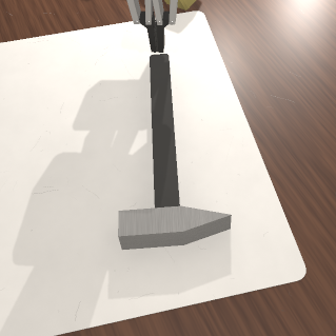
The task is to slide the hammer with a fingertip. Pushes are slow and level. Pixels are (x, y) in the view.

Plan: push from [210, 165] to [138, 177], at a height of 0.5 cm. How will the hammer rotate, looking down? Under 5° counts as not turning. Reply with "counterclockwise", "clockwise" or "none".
counterclockwise
